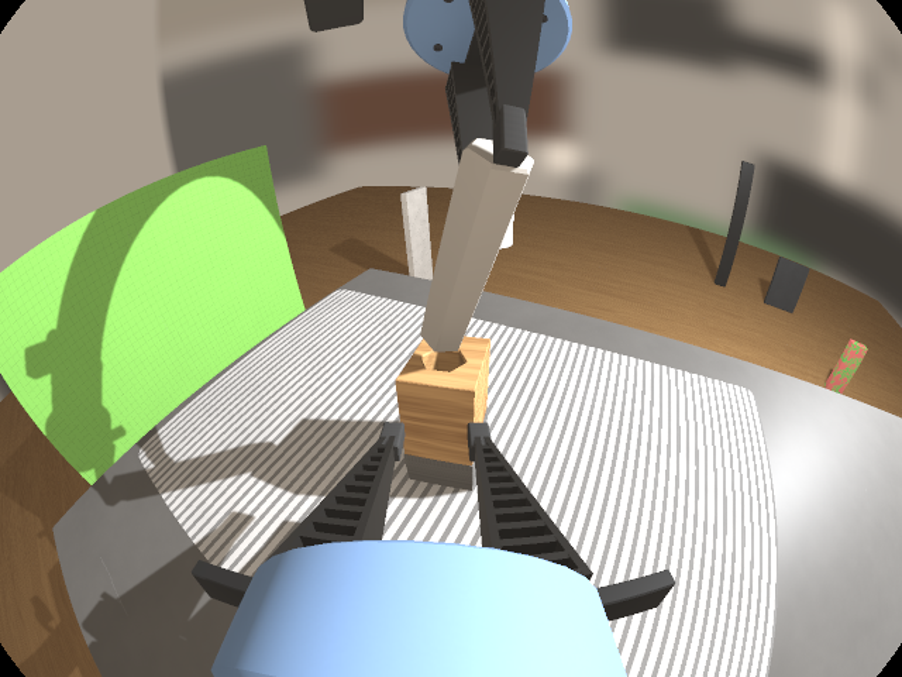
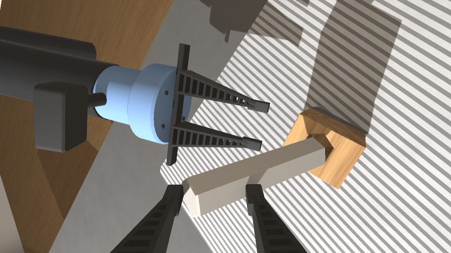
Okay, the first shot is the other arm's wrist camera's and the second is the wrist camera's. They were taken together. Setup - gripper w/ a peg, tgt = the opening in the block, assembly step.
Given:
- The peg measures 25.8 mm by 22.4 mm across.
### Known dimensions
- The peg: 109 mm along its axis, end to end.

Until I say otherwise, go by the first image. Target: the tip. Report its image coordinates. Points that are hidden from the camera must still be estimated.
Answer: x=442, y=335
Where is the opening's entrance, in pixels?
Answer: x=443, y=359
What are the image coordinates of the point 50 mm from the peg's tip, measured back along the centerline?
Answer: x=462, y=272
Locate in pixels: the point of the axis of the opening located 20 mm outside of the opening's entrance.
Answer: x=442, y=327
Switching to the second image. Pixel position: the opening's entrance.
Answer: x=316, y=147
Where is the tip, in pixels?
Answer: x=314, y=152
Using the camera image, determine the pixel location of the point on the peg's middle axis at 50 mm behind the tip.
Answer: x=266, y=169
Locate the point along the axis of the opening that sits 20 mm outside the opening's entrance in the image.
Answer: x=312, y=153
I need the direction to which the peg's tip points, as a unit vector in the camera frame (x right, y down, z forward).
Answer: [0.85, -0.19, 0.50]
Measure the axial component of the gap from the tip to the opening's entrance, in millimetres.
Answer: 15 mm
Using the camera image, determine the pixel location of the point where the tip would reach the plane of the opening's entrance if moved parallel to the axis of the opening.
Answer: x=317, y=147
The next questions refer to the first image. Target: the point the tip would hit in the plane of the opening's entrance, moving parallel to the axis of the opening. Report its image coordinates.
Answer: x=443, y=358
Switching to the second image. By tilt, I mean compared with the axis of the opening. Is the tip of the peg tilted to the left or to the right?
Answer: The tip is tilted to the right.
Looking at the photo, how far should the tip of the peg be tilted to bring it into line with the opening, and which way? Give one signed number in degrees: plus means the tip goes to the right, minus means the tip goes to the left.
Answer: -30°
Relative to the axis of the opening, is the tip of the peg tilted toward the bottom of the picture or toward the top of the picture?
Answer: Up
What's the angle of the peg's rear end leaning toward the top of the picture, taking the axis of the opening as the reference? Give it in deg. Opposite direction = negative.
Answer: -6
